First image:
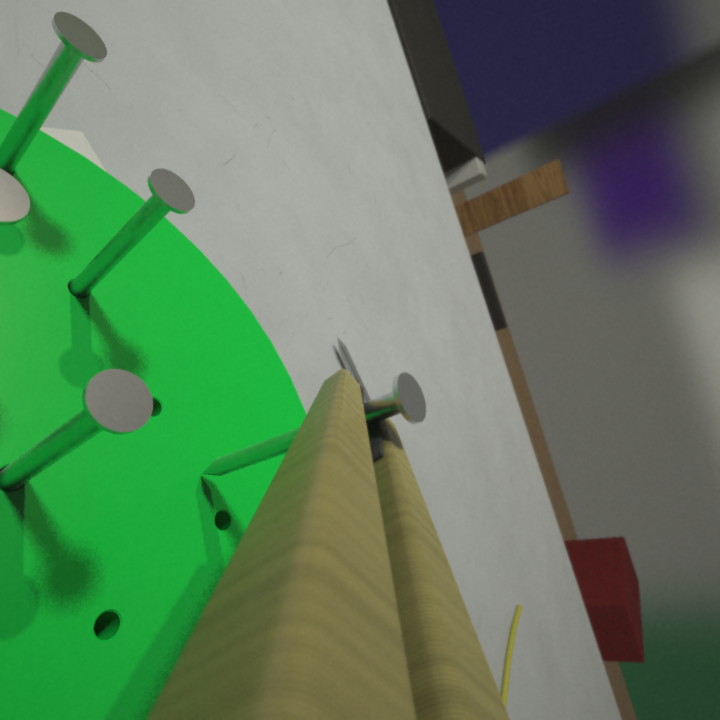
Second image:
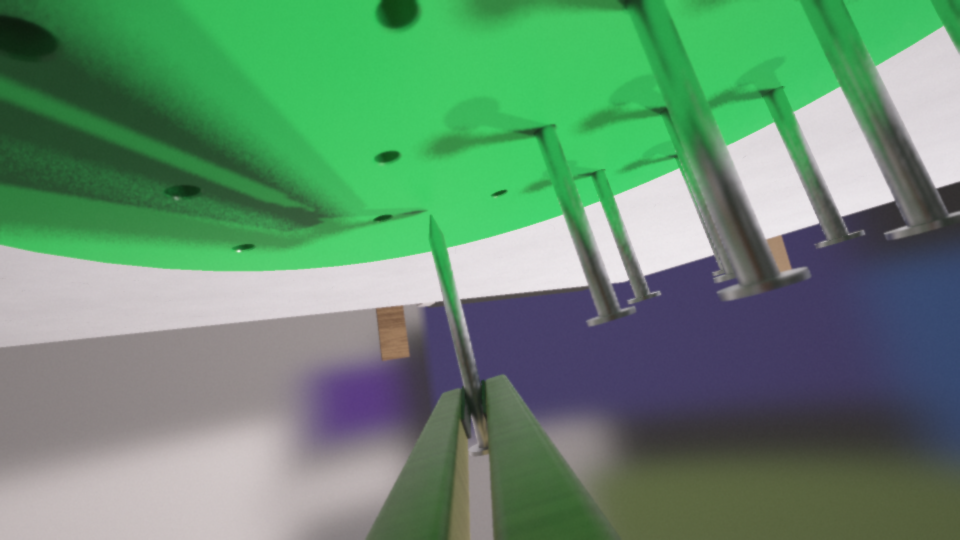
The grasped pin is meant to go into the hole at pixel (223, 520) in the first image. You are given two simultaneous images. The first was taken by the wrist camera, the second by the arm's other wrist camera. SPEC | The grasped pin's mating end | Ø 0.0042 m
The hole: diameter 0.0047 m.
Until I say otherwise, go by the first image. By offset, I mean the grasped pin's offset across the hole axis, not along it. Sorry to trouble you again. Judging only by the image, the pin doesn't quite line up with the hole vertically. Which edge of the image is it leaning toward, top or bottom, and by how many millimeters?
Top, 12.4 mm
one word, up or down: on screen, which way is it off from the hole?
up
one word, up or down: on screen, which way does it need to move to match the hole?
down
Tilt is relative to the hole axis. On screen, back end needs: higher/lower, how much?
Higher, 3°
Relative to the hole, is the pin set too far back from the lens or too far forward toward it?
Too far forward toward the lens, 1.9 mm.
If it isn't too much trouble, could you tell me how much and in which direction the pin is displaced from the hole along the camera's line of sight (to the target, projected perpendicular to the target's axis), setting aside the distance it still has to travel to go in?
1.9 mm toward the camera
